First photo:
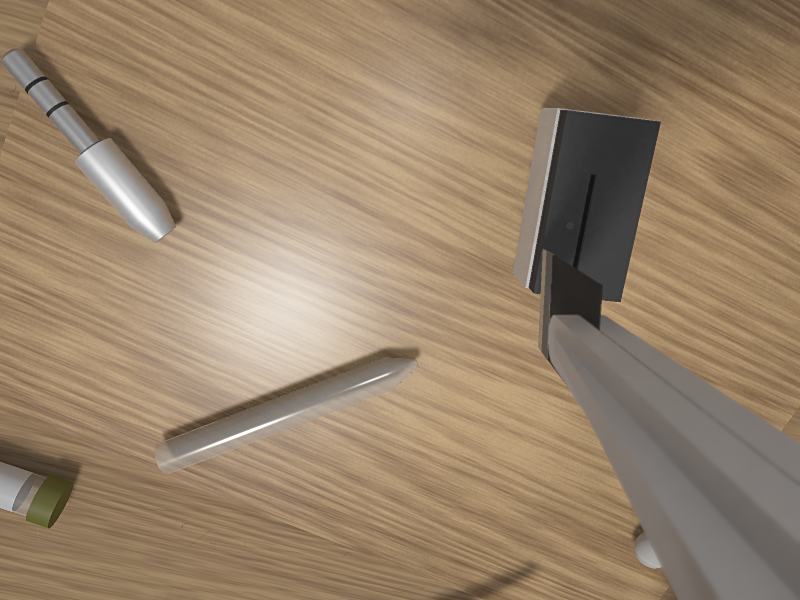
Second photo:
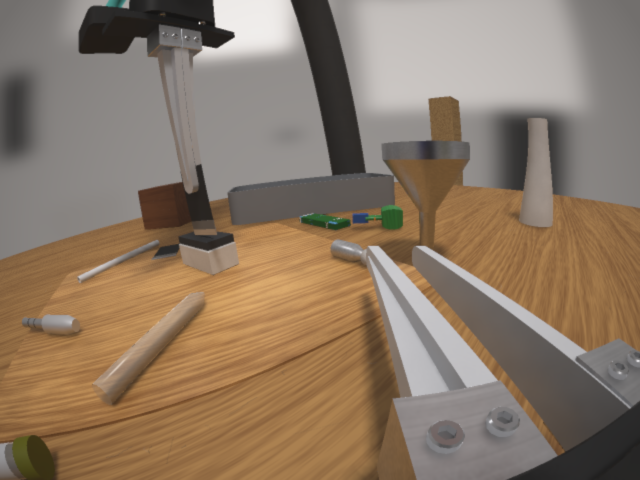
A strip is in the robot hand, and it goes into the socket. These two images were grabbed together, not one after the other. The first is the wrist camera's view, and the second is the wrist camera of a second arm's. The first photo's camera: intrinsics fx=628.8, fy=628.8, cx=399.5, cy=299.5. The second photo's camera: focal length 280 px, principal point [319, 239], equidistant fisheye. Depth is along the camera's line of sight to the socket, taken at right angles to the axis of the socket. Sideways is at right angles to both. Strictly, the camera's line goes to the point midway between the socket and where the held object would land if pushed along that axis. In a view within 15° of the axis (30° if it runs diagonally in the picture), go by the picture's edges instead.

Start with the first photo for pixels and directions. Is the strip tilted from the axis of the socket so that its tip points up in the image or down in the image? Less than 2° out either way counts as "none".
down
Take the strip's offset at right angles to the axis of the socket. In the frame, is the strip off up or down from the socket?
down
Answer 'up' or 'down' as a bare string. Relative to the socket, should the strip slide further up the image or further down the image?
up
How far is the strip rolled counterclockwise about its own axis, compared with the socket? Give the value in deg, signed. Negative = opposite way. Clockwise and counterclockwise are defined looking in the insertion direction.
7
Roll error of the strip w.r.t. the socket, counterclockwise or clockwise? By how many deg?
7° counterclockwise
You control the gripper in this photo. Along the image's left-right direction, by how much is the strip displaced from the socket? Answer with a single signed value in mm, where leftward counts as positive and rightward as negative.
+11.1 mm
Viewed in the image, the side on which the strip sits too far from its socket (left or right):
Left
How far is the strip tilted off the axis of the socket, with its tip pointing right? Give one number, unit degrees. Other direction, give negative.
2
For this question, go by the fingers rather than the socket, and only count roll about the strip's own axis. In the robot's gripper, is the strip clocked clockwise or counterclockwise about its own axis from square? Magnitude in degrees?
0°
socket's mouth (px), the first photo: [583, 226]
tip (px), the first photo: [541, 298]
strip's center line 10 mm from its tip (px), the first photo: [550, 308]
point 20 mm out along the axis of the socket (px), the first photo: [611, 242]
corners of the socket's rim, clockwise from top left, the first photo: [591, 174], [596, 175], [575, 276], [571, 276]
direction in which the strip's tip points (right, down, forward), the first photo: [0.00, -0.22, 0.98]
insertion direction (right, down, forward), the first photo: [-0.04, -0.29, 0.96]
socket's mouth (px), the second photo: [204, 236]
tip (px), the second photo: [205, 234]
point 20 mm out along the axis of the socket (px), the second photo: [199, 210]
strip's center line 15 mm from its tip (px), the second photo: [200, 213]
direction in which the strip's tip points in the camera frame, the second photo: [0.16, 0.95, 0.28]
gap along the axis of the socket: 5.5 mm
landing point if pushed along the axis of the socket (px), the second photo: [207, 242]
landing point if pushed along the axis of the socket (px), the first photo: [536, 293]
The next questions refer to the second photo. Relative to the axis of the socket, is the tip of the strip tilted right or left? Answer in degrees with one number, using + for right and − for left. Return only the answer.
4
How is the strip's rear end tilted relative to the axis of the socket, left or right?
left
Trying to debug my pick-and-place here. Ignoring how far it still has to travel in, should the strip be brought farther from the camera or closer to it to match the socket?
Farther
